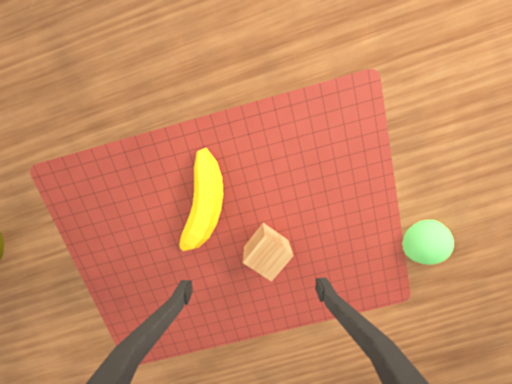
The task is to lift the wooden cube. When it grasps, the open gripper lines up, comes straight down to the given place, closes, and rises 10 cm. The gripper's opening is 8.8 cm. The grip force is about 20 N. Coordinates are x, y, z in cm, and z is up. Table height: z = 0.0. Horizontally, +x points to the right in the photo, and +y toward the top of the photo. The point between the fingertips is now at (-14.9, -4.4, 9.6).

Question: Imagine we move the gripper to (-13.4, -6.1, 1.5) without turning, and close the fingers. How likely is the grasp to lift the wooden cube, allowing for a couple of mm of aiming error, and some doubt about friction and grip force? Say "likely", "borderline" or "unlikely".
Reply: likely

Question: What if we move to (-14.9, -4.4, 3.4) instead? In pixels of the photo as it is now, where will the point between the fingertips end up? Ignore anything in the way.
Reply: (253, 245)

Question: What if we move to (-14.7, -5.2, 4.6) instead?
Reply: (256, 259)
